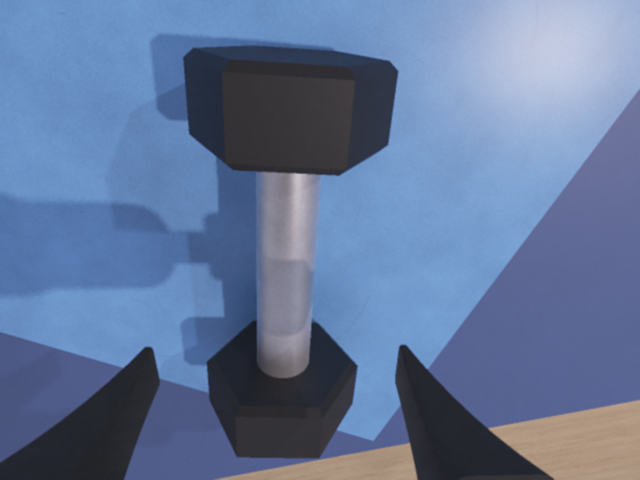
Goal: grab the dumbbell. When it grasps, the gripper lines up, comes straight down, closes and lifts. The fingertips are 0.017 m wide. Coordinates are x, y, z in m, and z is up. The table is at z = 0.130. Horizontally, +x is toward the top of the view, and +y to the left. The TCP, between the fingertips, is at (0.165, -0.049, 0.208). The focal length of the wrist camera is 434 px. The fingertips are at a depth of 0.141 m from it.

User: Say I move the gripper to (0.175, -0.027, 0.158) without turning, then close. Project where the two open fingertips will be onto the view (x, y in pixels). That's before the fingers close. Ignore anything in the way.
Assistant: (134, 261) and (323, 260)

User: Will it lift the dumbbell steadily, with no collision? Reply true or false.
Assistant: true
